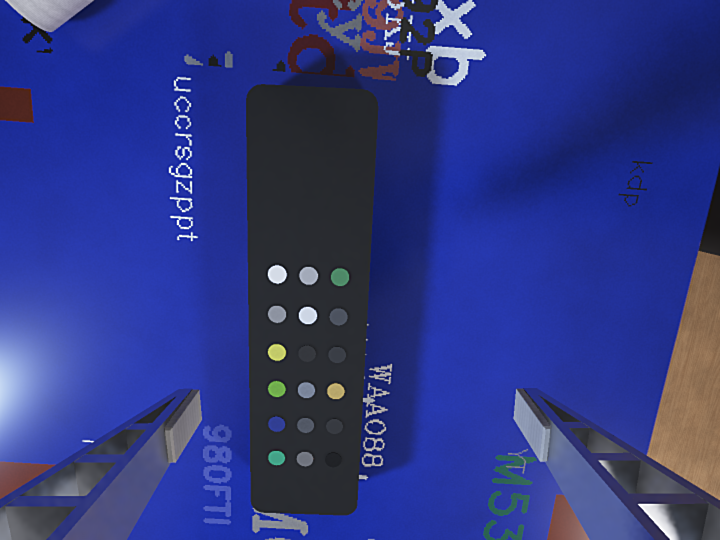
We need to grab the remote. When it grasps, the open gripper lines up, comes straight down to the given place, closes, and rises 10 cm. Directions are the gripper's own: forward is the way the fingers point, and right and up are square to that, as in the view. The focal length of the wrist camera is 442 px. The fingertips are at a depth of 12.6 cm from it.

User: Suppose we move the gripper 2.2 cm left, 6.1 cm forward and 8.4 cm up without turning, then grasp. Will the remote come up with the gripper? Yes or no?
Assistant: Yes
